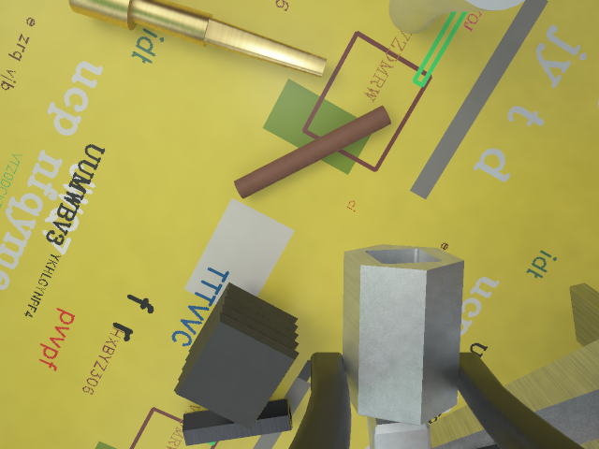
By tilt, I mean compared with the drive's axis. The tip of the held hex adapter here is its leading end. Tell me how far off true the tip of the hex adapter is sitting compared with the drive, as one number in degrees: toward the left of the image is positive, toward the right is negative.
5.9°
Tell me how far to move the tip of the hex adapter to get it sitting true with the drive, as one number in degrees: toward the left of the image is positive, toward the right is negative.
-5.9°
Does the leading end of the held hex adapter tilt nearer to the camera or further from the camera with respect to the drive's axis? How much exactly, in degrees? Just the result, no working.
Nearer, 6.8°
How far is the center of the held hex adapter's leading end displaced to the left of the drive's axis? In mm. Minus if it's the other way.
-0.6
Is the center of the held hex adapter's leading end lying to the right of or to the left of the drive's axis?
Right
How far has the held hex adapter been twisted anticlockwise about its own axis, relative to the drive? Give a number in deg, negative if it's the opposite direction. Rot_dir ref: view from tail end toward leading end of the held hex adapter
10.5
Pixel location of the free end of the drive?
(395, 408)
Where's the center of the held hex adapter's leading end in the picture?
(397, 396)
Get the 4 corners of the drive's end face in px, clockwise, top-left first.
(369, 397), (414, 392), (424, 420), (375, 425)
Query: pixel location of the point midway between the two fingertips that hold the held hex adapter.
(393, 360)
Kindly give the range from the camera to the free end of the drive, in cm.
12.7 cm
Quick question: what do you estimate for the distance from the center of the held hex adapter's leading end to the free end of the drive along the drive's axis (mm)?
3.1 mm
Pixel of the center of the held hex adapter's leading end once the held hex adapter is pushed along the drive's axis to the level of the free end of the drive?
(398, 408)
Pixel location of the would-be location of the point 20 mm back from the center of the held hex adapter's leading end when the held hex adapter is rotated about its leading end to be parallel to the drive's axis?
(390, 315)
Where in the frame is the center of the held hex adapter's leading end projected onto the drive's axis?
(394, 396)
